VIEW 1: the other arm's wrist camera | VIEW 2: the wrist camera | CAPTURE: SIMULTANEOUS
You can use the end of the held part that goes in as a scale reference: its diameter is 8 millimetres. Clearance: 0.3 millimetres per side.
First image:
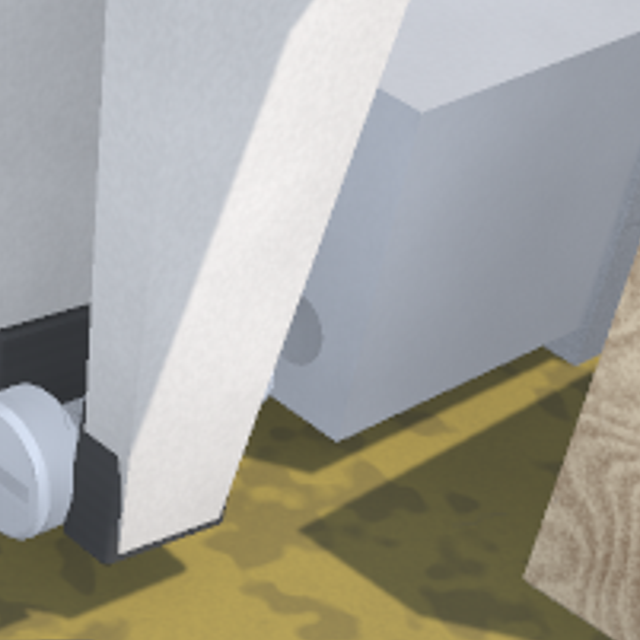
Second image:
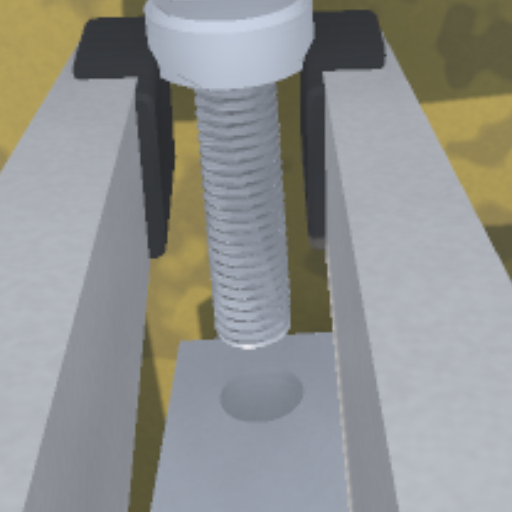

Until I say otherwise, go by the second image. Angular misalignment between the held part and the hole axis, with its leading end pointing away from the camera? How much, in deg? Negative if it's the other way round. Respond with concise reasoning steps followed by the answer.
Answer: If it were straight, the held part would be seen about 54° from end-on
It's seen about 54° from end-on
Its back end leans 54 - 54 = 0°
Answer: 0

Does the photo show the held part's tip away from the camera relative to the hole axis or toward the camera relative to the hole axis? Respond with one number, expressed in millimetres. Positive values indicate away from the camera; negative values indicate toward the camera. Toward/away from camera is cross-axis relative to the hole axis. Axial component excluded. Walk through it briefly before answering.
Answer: The second image: leading end at x=253, y=326, hole at x=262, y=394
The first image: leading end at x=251, y=368, hole at x=293, y=328
Let g be the gap along the axis, d the offset away from the second image's camera, and s the offset to the right in the second image
s ≈ -0.2 mm
In the second image it looks 6.8 mm out along the axis: 0.78 g + 0.63 d = 6.8
In the first image it looks 2.2 mm across the axis (down is positive): 0.77 d - 0.64 s = 2.2
Solving: g = 6.5 mm, d = 2.7 mm
Answer: 2.7

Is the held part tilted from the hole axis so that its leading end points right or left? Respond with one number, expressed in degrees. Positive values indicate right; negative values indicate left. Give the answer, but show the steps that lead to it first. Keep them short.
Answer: Leading end at x=253, y=326
30 mm back along its center line: x=233, y=60
If it were straight, that would be at x=227, y=60
The difference has a component of 5.3 px right
At about 10.81 px/mm, that's 5.3 / 10.81 = 0.5 mm
Its back end leans asin(0.5 / 30) = 1° that way, so its leading end points left
Answer: -1
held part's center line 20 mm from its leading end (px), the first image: x=117, y=423
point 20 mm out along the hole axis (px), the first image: x=164, y=383
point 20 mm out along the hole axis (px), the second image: x=246, y=228
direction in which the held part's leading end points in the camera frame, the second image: [0.02, 0.92, 0.40]
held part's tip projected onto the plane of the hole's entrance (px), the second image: x=258, y=377
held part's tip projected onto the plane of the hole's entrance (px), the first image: x=292, y=350
